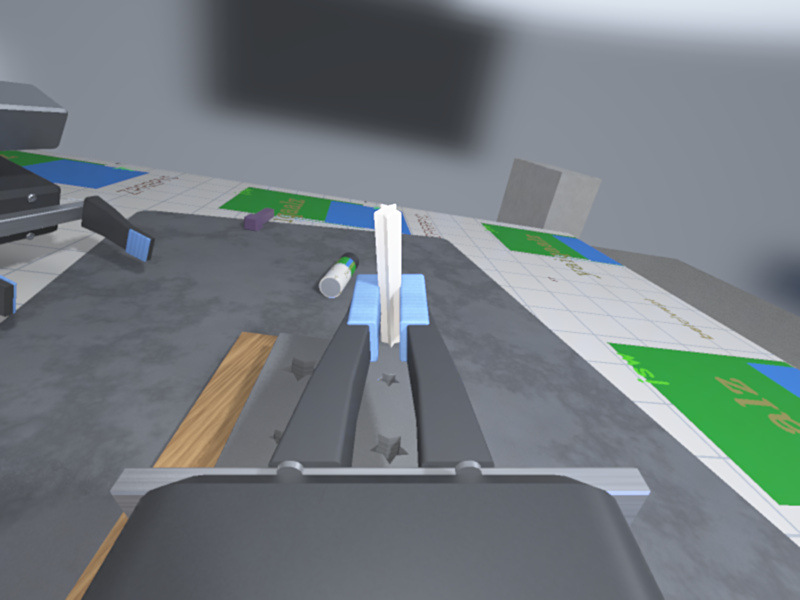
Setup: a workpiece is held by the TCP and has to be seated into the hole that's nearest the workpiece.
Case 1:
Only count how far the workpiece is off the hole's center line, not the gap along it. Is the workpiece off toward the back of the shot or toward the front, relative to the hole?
Toward the back

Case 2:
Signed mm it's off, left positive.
2.3 mm

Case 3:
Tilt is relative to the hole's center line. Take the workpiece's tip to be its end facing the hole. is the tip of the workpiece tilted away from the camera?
yes

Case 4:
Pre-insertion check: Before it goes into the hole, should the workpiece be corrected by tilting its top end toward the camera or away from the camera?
Its top end should be tilted 23° away from the camera.

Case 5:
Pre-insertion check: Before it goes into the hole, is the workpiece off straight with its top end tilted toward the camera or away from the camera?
Its top end is tilted 23° toward the camera.

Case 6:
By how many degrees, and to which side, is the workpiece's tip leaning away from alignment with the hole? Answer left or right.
7 degrees, right

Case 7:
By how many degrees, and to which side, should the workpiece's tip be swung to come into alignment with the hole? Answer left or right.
7 degrees, left

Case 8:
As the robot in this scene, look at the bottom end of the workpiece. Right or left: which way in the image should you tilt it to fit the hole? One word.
left
